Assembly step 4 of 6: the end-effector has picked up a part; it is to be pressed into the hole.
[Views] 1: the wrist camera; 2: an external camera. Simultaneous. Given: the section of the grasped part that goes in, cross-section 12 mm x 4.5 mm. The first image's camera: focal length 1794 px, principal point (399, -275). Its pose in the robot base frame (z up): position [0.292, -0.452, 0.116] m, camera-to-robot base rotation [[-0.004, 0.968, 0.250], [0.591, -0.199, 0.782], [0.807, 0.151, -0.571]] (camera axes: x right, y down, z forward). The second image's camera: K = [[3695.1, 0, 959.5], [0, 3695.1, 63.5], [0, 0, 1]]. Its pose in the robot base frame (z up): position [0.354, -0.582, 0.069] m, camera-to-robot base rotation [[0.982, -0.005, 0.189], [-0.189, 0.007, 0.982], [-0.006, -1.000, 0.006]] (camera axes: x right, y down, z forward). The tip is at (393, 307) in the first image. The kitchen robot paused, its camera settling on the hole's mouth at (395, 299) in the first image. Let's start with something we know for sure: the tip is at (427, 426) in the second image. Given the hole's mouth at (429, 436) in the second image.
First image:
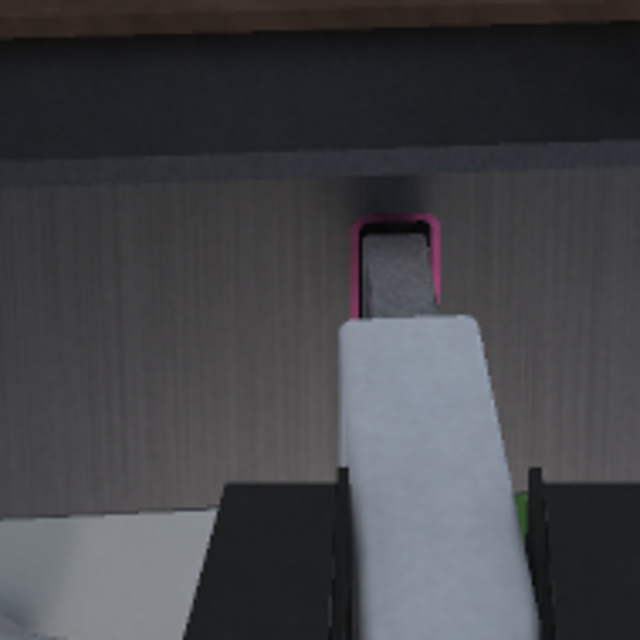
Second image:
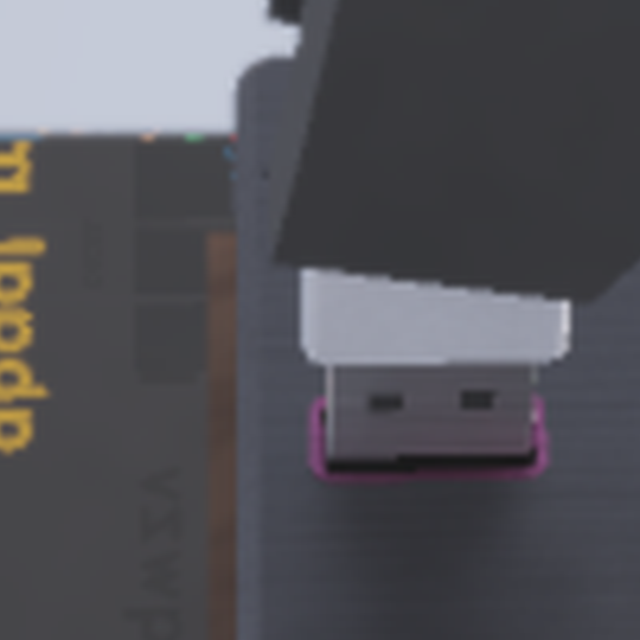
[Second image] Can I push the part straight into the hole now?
Yes. It's lined up and straight, so slide it straight in.
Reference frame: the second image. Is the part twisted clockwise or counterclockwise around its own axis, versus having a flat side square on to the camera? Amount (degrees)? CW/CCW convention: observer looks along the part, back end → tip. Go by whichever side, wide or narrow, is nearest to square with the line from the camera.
5° counterclockwise
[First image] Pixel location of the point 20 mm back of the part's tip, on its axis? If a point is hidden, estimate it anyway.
(418, 492)
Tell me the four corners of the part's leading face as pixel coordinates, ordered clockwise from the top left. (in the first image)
(362, 234), (425, 232), (424, 379), (362, 382)
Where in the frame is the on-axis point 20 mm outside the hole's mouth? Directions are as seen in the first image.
(419, 480)
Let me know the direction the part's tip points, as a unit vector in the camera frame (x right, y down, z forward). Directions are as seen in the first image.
[-0.08, -0.25, 0.96]
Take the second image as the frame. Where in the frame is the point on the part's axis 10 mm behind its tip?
(433, 325)
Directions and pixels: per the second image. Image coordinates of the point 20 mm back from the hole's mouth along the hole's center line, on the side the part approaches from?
(440, 228)
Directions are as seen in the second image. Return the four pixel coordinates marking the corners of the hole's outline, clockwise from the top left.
(321, 403), (532, 399), (537, 469), (322, 474)
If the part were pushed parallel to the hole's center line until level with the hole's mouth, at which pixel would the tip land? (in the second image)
(426, 439)
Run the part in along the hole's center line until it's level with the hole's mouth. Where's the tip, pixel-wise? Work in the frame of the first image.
(392, 297)
